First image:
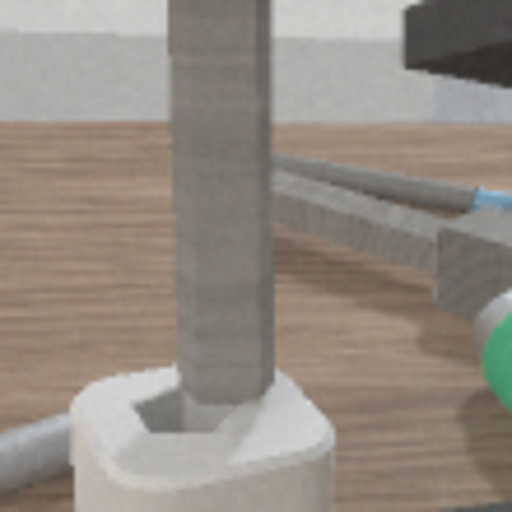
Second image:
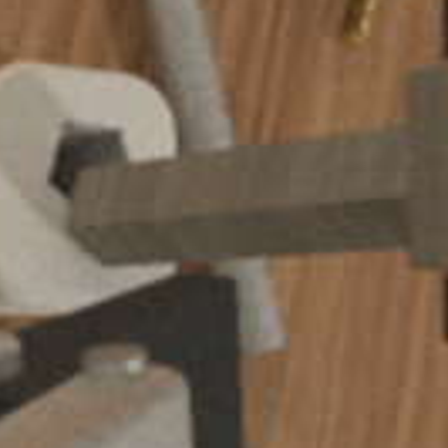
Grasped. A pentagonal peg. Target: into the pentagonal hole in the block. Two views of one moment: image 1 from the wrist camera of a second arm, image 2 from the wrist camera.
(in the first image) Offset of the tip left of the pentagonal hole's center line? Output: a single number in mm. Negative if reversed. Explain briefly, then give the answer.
Tip at [227, 391], pentagonal hole at [184, 409]
Gap along the axis ≈ 1.7 mm
Pushed straight in, it lands at [227, 401]
Its miss has a component of 43.2 px right
Scale that way ≈ 6.71 px/mm
Offset = 43.2 / 6.71 = 6.4 mm
So: -6.4

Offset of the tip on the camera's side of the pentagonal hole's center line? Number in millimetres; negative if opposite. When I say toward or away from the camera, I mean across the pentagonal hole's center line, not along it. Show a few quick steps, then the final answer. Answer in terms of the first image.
The first image: tip at [227, 391], pentagonal hole at [184, 409]
The second image: tip at [100, 215], pentagonal hole at [94, 169]
Let g be the gap along the axis, d the offset away from the first image's camera, and s the offset to the right in the first image
s ≈ 6.4 mm
In the first image it looks 2.5 mm out along the axis: 0.87 g + 0.49 d - 0.01 s = 2.5
In the second image it looks 6.6 mm across the axis (down is positive): 0.59 d + 0.81 s = 6.6
Solving: g = 1.6 mm, d = 2.4 mm
So: -2.4

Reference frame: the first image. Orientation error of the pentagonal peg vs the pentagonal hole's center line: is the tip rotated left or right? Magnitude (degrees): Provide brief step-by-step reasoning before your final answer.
Tip at [227, 391]
50 mm back along its center line: [221, 55]
If it were straight, that would be at [230, 64]
The difference has a component of 8.0 px left
At about 7.36 px/mm, that's 8.0 / 7.36 = 1.1 mm
Its rear end leans asin(1.1 / 50) = 1° that way, so its tip points right
So: 1 degree right

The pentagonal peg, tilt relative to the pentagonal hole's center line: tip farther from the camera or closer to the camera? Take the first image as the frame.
Closer
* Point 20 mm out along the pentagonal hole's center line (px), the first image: [183, 286]
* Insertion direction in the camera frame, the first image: [-0.08, 0.91, 0.42]
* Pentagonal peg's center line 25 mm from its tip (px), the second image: [223, 202]
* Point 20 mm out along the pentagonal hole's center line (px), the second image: [170, 149]
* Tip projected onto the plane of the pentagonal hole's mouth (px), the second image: [94, 216]

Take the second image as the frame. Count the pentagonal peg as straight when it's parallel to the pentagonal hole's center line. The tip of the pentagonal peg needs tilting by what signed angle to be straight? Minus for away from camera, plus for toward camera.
-8°

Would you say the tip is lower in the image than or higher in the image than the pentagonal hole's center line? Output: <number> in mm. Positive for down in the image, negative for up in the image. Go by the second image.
6.6
